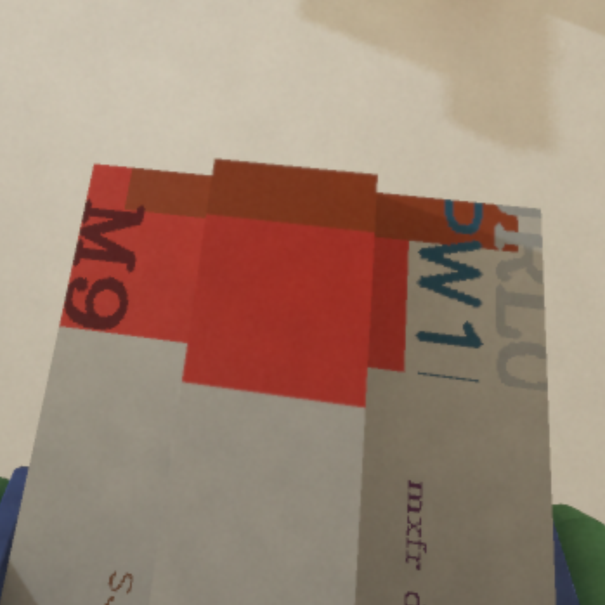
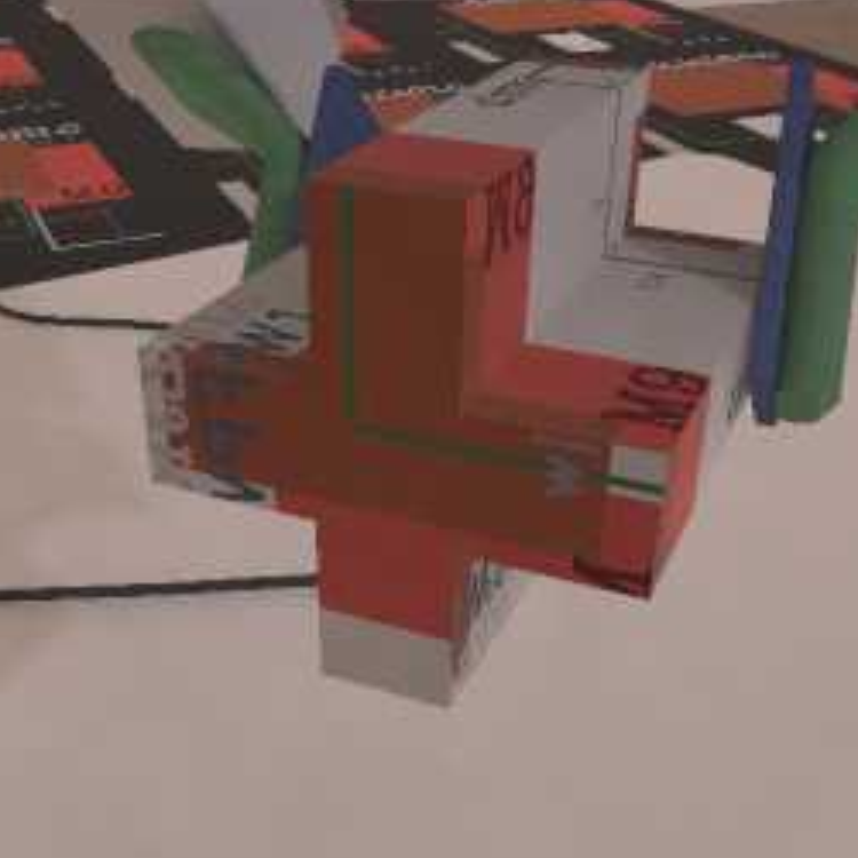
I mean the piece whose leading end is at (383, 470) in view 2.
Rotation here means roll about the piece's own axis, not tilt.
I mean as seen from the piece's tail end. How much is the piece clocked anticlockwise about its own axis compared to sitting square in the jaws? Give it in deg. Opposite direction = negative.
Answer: 5
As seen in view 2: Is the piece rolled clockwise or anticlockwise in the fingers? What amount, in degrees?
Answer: 5° clockwise
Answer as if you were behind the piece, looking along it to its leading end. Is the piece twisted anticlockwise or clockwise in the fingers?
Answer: Anticlockwise
